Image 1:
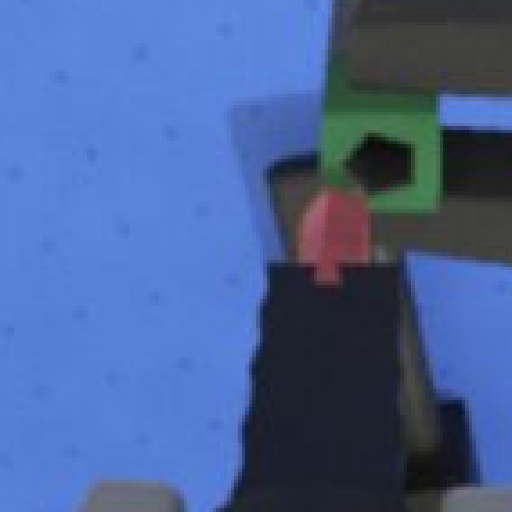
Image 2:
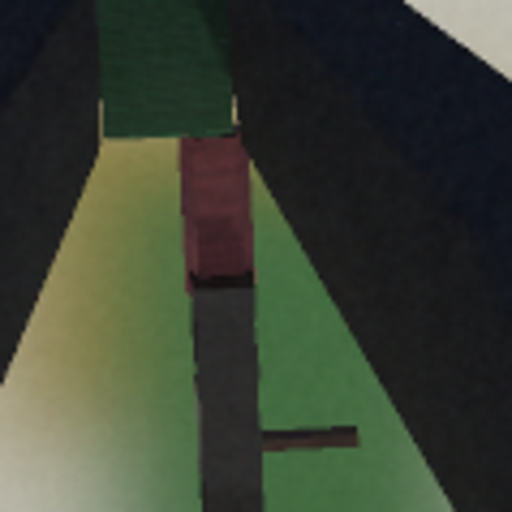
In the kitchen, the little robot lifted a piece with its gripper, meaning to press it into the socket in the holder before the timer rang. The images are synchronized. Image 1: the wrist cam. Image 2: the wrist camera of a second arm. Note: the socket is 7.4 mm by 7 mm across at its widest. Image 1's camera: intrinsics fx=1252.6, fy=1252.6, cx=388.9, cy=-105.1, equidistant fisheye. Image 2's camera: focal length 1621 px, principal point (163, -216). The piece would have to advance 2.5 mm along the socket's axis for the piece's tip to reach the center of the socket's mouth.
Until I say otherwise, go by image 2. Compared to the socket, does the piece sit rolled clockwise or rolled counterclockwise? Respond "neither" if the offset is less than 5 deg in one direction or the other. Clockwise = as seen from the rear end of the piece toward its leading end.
neither
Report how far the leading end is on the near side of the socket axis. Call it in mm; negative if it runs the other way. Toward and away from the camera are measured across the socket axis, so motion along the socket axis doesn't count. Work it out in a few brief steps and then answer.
Image 2: leading end at (213, 129), socket at (167, 119)
Image 1: leading end at (339, 213), socket at (380, 165)
Let g be the gap along the axis, d the offset away from image 2's camera, and s the offset to the right in image 2
s ≈ 4.3 mm
In image 2 it looks 1.2 mm out along the axis: 0.96 g - 0.28 d = 1.2
In image 1 it looks -4.2 mm across the axis (right is positive): -1.0 d + 0.03 s = -4.2
Solving: g = 2.5 mm, d = 4.3 mm
So: -4.3
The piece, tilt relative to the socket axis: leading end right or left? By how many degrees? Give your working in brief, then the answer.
Leading end at (213, 129)
30 mm back along its center line: (228, 425)
If it were straight, that would be at (228, 425)
The difference has a component of 0.0 px right
At about 10.08 px/mm, that's 0.0 / 10.08 = 0.0 mm
Its rear end leans asin(0.0 / 30) = 0° that way
So: 0 deg
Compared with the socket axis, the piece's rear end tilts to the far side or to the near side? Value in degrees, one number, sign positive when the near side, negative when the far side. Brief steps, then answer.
Leading end at (213, 129)
30 mm back along its center line: (228, 425)
If it were straight, that would be at (228, 425)
The difference has a component of 0.0 px to the near side
At about 4.78 px/mm, that's 0.0 / 4.78 = 0.0 mm
Its rear end leans asin(0.0 / 30) = 0° that way
So: 0
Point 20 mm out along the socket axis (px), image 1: (379, 275)
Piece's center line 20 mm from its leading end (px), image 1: (331, 330)
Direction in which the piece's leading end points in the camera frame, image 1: [0.00, -0.30, 0.95]
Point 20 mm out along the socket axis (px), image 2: (178, 323)
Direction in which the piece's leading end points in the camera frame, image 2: [-0.05, -1.00, -0.08]
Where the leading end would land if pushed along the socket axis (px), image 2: (212, 104)
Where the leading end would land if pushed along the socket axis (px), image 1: (339, 201)
